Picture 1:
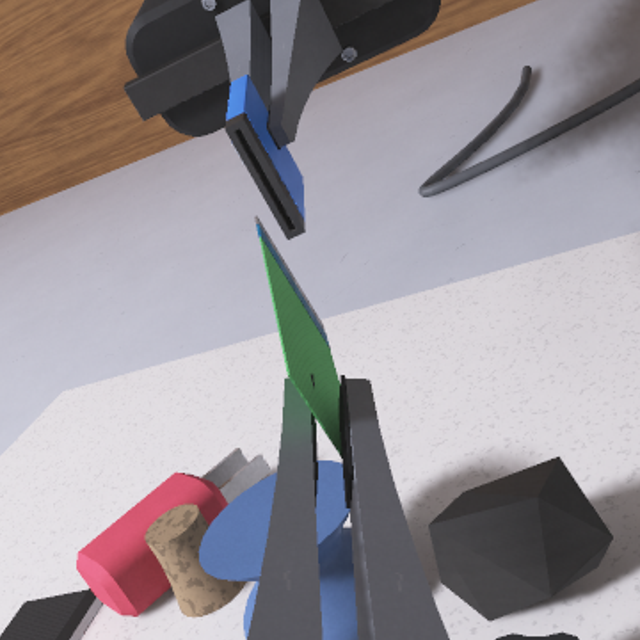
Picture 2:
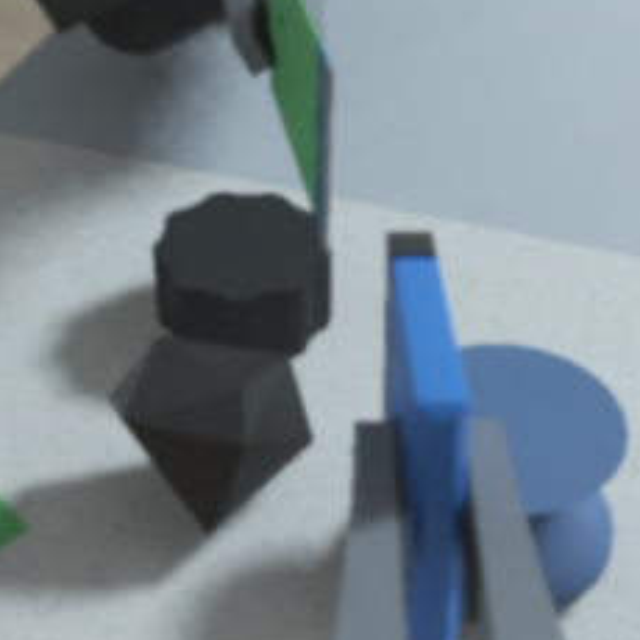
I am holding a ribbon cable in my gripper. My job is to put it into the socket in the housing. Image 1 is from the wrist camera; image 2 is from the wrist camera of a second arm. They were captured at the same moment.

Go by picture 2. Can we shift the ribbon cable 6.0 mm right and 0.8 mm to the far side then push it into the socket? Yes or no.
No. Tilt the ribbon cable's back end 6.8° right, pivoting on its leading end. Then make that move, and guide it straight in.
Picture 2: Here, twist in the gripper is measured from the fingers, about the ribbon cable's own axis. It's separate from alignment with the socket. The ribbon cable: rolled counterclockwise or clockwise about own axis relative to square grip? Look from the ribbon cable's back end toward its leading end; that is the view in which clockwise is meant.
counterclockwise
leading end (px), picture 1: (290, 272)
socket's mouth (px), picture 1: (266, 182)
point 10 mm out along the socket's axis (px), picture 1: (265, 200)
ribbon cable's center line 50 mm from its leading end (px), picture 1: (325, 411)
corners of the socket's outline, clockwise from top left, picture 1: (235, 132), (240, 129), (295, 229), (291, 231)
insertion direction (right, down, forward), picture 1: [-0.03, -0.57, 0.82]
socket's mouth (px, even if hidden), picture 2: (405, 358)
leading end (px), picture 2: (329, 164)
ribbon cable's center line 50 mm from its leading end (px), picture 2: (277, 29)
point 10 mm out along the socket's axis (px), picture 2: (398, 311)
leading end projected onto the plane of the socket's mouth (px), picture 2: (351, 359)
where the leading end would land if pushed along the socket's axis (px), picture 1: (289, 171)
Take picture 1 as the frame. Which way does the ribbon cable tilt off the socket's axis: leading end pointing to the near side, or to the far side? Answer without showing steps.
far side
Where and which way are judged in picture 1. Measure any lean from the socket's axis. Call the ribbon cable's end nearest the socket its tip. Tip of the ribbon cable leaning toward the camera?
No
